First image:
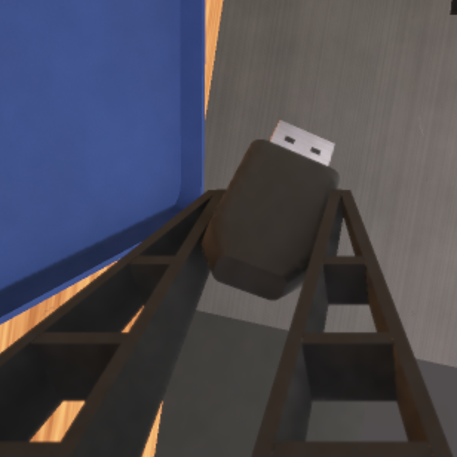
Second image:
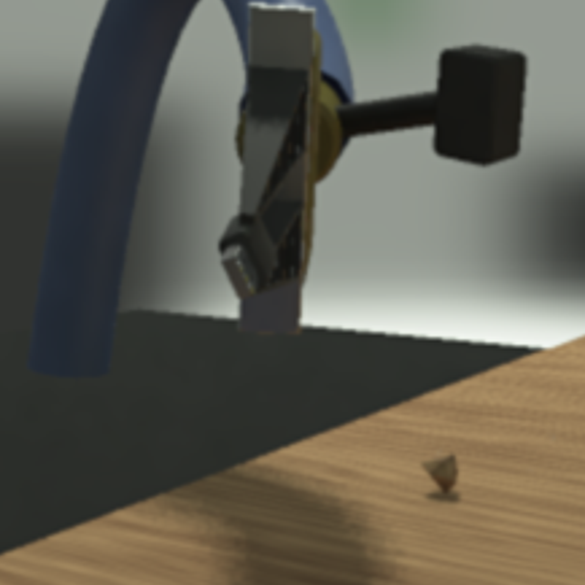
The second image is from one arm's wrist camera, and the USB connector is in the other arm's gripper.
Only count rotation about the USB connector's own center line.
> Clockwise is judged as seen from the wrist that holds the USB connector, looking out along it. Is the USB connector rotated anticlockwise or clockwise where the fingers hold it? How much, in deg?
Clockwise, 27°
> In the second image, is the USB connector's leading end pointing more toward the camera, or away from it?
Toward
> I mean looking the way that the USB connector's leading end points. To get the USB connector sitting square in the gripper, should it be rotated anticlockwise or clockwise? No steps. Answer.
Anticlockwise
